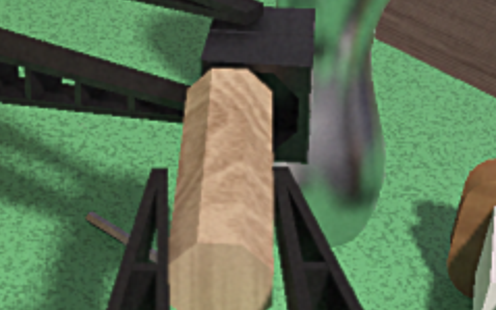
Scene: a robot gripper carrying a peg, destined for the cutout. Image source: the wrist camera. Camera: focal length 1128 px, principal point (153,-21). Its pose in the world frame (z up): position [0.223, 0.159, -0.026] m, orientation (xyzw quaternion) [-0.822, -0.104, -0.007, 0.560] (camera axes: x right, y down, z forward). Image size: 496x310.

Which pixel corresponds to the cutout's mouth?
(254,112)
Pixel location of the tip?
(229,105)
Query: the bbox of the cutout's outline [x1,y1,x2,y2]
[210, 71, 298, 152]
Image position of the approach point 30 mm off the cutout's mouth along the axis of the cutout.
(240,194)
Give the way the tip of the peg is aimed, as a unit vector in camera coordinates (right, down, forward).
[0.09, -0.42, 0.90]
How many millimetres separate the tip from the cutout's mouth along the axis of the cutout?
1 mm
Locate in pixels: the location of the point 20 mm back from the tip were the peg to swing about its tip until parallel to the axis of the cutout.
(217,156)
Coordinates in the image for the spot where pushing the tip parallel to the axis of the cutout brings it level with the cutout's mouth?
(230,102)
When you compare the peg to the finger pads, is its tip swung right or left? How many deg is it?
5° right
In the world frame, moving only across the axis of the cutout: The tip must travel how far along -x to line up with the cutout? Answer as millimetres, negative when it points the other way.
-5
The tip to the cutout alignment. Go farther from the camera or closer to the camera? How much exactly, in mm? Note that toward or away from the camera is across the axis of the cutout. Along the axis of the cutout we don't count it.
1 mm farther
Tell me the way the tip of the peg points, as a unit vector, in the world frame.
[-0.08, 0.99, 0.06]
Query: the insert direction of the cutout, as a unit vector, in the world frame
[0.00, 1.00, -0.03]
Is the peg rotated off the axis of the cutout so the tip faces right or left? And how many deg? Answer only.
5° left
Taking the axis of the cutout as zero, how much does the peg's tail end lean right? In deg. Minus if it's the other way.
5
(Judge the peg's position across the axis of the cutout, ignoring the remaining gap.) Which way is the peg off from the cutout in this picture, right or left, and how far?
Left, 5 mm
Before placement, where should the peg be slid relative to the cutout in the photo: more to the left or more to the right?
It should be slid more to the right.
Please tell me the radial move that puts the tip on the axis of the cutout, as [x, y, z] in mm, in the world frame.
[4.7, 0.0, -1.0]
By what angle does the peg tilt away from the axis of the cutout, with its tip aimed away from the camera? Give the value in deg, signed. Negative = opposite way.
-5
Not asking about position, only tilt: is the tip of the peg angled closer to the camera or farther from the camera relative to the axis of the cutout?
Closer
